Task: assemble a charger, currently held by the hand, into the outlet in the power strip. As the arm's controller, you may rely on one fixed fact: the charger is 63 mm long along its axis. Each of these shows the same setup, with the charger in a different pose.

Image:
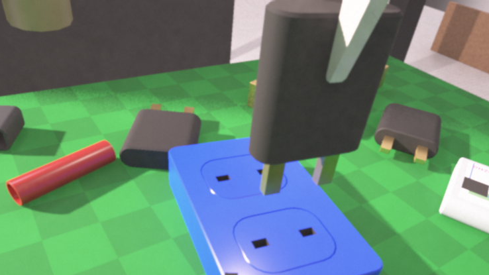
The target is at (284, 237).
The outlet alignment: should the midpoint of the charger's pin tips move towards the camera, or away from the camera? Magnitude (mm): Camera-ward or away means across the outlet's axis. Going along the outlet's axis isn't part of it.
0.0 mm
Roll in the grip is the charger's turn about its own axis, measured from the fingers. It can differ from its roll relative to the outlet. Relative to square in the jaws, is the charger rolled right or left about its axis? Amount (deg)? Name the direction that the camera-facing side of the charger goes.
0°
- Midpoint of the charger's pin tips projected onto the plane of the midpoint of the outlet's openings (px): (284, 237)

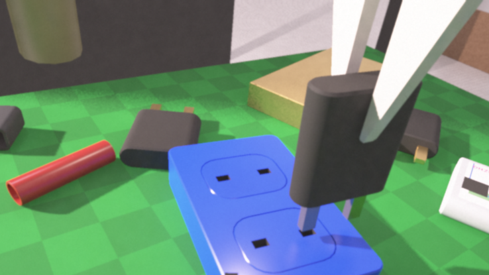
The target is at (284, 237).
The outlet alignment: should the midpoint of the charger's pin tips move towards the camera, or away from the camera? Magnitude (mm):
Towards, 11.5 mm
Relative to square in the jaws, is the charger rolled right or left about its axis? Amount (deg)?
Left, 4°
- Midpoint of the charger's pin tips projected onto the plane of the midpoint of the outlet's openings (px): (326, 230)
